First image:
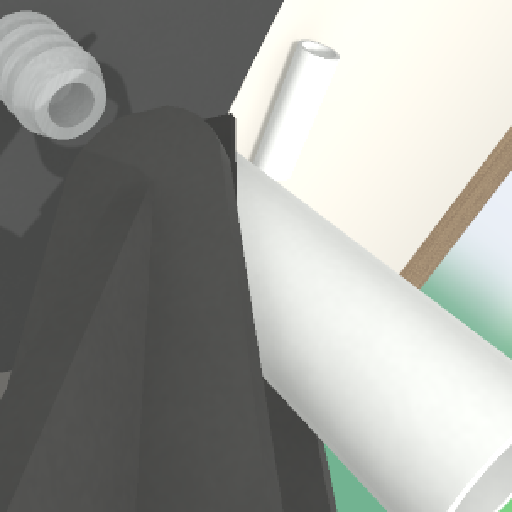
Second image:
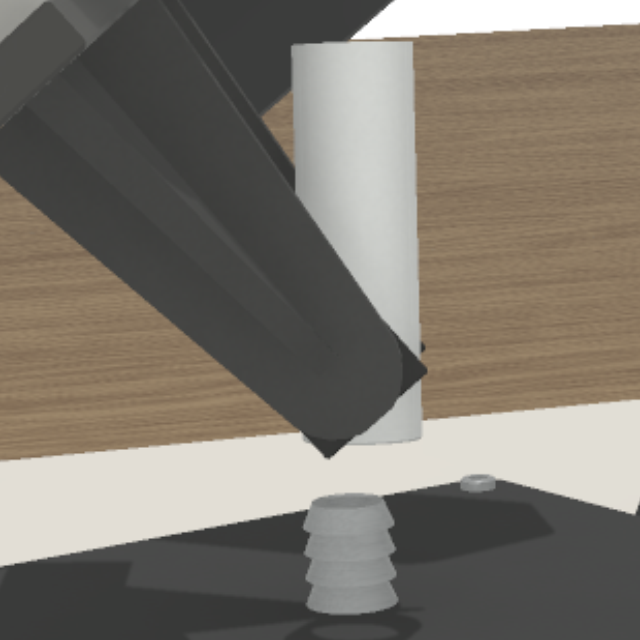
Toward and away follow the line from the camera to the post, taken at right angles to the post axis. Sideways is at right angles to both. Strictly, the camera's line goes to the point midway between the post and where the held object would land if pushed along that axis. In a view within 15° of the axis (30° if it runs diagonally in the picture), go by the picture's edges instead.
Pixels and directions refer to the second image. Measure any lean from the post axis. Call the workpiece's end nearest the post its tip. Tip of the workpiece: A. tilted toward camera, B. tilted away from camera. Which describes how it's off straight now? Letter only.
A
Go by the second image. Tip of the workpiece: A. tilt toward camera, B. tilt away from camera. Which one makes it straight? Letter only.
B
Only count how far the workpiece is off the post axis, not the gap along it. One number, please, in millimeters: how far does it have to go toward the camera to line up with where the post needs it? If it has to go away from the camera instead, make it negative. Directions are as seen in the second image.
-7.5 mm
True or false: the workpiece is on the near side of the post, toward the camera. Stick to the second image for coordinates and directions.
True
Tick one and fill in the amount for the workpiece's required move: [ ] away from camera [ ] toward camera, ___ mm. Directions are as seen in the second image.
Away from camera, 7.5 mm
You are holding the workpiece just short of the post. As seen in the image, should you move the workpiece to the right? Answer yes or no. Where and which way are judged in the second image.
No
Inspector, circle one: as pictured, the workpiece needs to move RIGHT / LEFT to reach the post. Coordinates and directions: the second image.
Left
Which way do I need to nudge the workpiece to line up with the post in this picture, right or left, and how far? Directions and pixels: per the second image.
Left, 2.1 mm
